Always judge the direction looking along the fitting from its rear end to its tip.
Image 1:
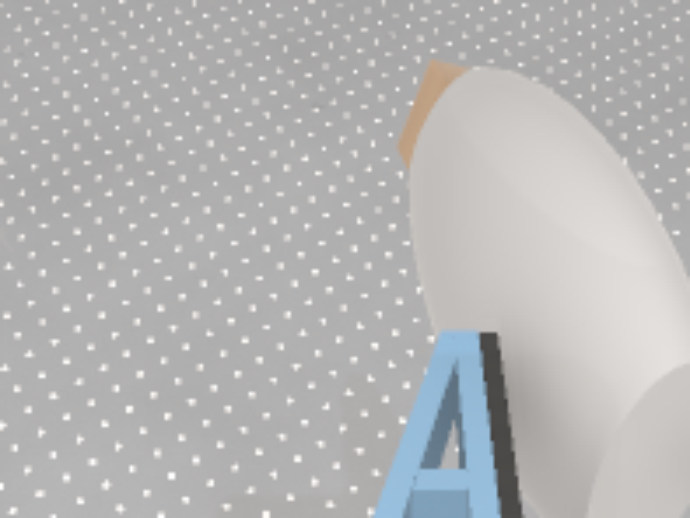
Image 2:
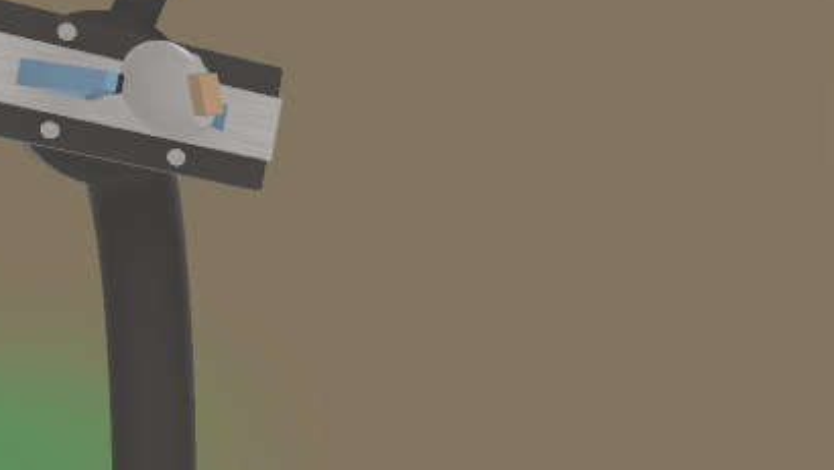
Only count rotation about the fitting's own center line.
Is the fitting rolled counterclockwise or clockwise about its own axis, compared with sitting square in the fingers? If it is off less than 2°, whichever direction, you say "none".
Clockwise
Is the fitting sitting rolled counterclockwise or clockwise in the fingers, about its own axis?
Clockwise
